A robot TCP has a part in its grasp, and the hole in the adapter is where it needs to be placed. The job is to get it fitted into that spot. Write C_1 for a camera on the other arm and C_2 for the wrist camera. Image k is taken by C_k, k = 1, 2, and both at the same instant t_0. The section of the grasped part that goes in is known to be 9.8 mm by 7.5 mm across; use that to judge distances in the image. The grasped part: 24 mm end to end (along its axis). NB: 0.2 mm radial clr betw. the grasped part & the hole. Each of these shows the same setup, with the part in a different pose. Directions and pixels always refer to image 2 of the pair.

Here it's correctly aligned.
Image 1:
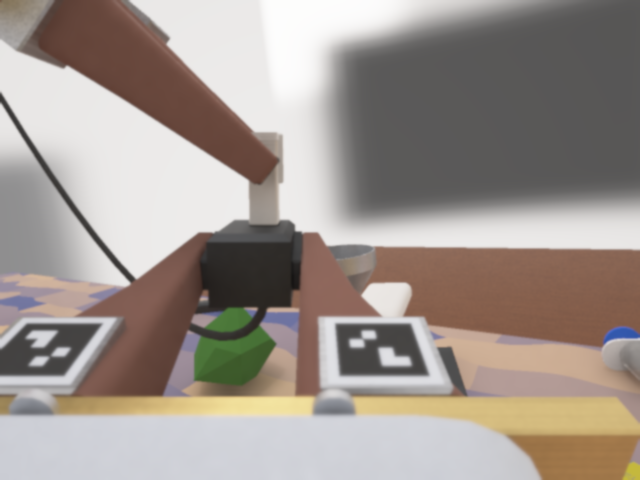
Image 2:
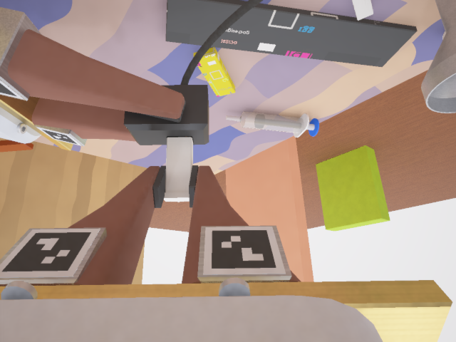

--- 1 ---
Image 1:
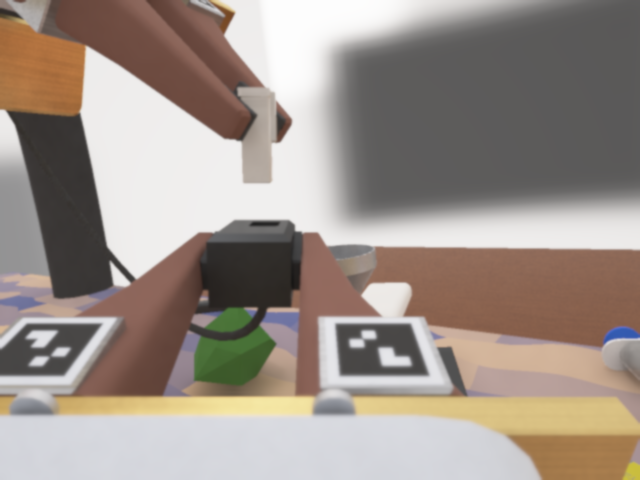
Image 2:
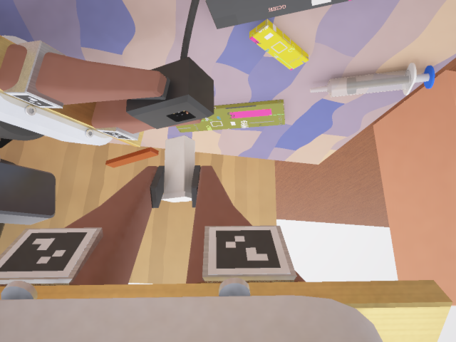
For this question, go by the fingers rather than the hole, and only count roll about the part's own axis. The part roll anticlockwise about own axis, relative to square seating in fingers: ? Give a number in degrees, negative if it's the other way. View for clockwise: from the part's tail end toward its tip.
+30.0
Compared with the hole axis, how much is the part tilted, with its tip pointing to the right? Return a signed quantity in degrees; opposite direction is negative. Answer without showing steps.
+0.2
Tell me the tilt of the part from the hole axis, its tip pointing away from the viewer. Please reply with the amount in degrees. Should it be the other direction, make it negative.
+0.5
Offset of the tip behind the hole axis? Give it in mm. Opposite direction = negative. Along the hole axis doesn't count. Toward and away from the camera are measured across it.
-2.1
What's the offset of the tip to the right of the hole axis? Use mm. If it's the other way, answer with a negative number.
-0.1
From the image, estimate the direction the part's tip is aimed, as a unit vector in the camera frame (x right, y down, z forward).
[-0.01, -0.96, 0.26]

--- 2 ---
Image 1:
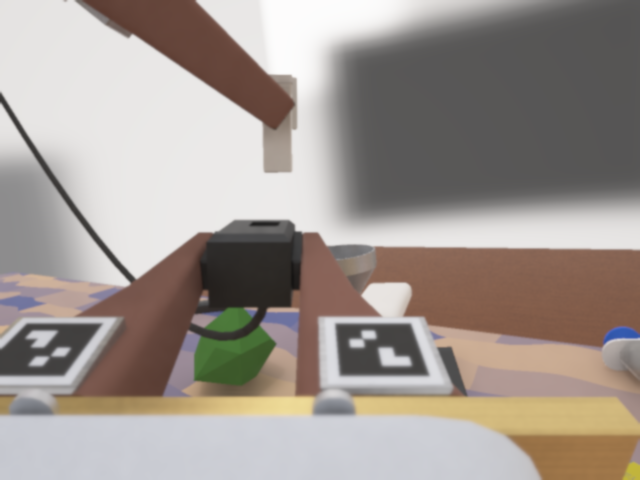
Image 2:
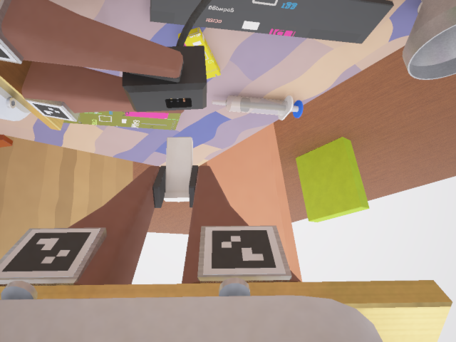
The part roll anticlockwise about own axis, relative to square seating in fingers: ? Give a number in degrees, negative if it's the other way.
0.0
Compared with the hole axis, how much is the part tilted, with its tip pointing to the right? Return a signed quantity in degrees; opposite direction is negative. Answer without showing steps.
+3.8
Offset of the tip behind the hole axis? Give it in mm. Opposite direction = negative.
+3.8
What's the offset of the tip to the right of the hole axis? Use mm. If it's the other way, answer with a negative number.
-0.1
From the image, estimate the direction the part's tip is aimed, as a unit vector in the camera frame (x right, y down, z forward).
[-0.01, -0.96, 0.26]

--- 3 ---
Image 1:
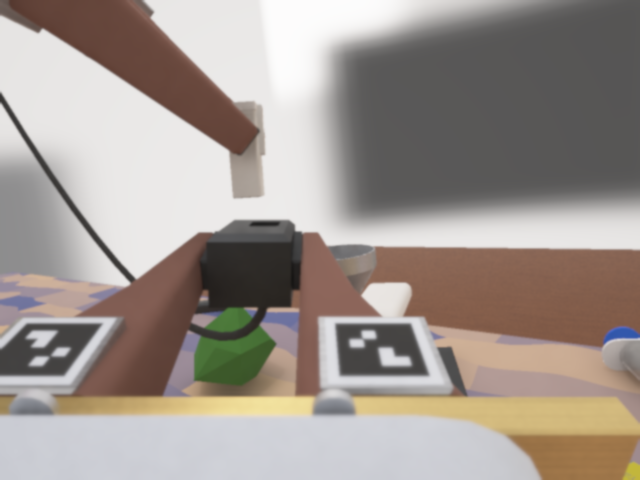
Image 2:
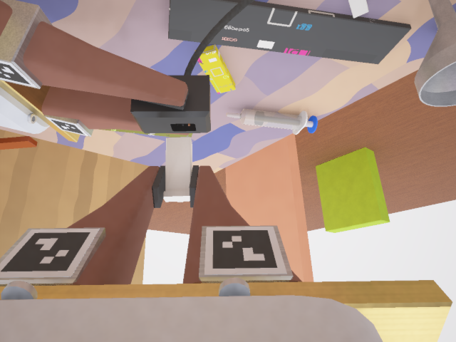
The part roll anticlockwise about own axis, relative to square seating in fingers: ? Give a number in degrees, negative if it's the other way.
0.0
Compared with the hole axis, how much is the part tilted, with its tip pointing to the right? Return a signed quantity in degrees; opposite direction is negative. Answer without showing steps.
-0.9
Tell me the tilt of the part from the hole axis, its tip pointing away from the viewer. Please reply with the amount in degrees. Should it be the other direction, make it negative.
+3.7
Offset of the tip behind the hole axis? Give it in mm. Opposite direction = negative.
-3.8
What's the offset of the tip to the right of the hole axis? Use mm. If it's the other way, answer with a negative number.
-1.5
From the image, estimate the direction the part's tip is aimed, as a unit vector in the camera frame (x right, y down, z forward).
[-0.04, -0.94, 0.33]

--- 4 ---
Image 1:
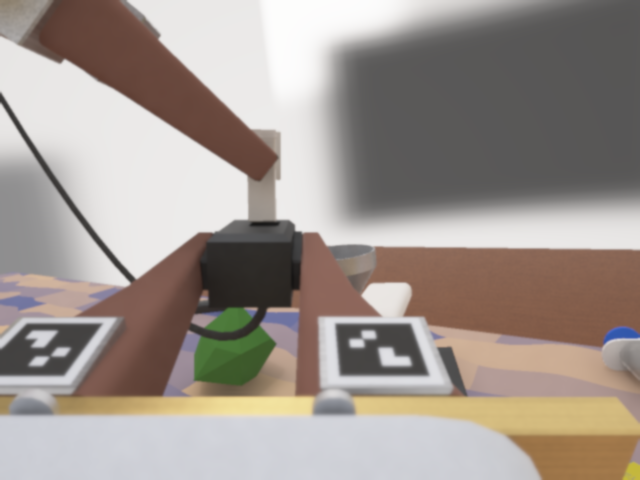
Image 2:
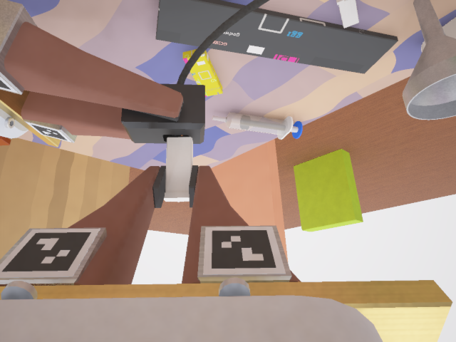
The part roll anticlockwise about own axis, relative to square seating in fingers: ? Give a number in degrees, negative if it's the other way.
0.0
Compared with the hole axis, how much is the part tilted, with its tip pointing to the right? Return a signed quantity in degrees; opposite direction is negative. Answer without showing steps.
0.0
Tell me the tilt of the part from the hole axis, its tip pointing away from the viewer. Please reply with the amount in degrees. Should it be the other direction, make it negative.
0.0
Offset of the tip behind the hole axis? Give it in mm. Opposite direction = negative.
-0.9
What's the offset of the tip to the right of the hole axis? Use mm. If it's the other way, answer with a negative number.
+1.6
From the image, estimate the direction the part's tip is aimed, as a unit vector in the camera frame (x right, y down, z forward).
[-0.01, -0.96, 0.26]

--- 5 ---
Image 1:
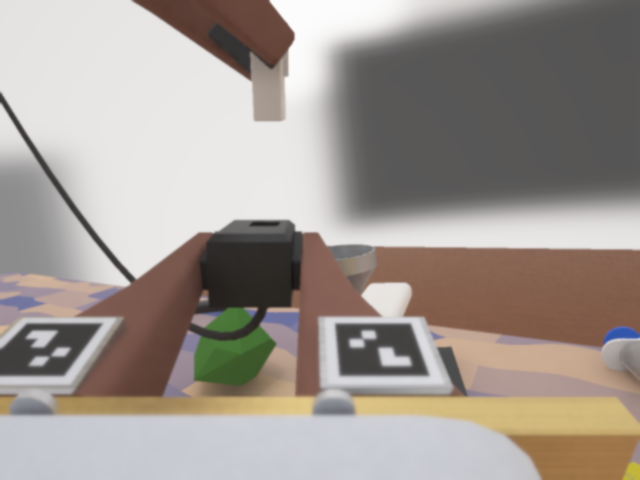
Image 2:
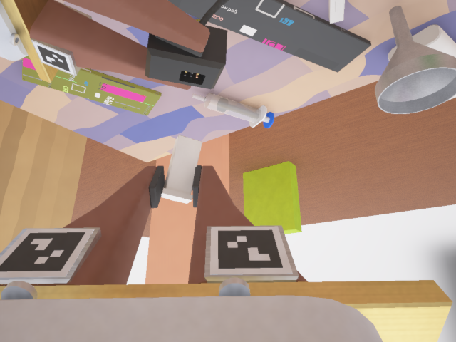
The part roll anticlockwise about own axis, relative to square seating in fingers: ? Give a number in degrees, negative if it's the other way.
-19.0
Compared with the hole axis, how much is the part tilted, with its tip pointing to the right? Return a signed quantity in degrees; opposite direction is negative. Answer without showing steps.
+7.9
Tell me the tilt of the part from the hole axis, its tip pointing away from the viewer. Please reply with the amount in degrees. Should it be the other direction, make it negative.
+1.3
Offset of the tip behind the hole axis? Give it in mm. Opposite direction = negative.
+1.9
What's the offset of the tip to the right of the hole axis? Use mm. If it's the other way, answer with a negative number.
+0.7
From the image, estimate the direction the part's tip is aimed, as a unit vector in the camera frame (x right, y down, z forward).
[0.18, -0.93, 0.32]
